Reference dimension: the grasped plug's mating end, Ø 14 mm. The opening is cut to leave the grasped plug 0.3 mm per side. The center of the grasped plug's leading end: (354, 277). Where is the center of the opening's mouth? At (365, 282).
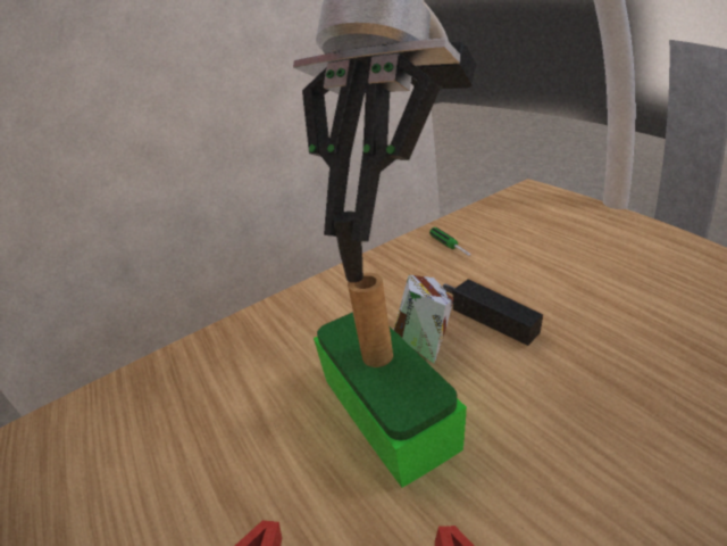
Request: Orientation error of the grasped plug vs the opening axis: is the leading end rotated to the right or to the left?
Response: left
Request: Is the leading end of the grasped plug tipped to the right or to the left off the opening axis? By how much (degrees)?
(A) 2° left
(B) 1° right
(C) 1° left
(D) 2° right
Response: A
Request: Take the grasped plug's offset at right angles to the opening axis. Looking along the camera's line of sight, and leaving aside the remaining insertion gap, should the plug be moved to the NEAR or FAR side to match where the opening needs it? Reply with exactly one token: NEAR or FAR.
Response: NEAR
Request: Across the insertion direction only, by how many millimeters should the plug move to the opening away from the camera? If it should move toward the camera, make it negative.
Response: -5 mm
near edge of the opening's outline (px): (366, 288)
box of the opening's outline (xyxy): [353, 275, 376, 288]
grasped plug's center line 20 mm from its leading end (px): (350, 250)
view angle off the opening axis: 57°
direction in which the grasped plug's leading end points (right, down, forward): [0.11, 0.83, 0.54]
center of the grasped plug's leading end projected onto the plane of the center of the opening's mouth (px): (355, 279)
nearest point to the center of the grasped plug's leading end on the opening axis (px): (364, 280)
